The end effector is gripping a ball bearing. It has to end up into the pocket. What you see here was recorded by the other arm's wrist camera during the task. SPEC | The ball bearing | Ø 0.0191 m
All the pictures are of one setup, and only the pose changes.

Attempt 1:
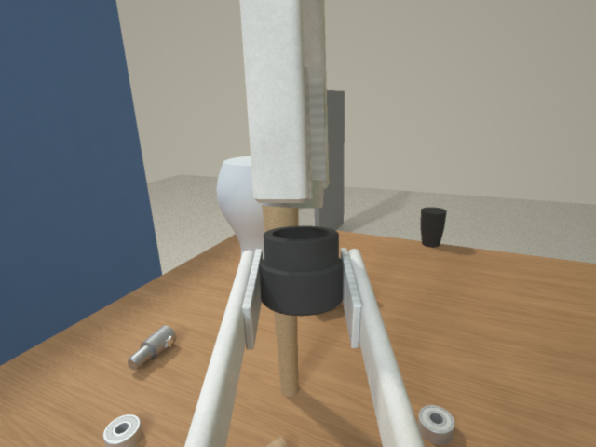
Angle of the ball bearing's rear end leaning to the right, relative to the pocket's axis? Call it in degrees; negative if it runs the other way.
3
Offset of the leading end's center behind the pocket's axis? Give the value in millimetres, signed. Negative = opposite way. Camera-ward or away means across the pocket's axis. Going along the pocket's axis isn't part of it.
-9.3
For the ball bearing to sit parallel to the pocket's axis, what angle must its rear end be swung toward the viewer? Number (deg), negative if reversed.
4
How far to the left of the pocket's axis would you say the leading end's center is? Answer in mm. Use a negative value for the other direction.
2.8
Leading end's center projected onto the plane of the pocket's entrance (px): x=292, y=239

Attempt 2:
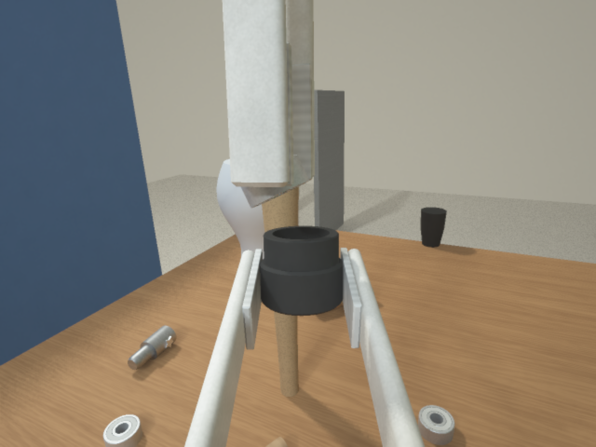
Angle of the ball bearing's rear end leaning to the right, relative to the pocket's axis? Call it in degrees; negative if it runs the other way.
-24
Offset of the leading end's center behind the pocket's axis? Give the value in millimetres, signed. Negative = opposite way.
-14.0
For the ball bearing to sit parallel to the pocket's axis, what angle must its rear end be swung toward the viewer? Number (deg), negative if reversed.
7
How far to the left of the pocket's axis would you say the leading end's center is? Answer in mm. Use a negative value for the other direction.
6.4
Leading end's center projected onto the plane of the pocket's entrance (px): x=281, y=242
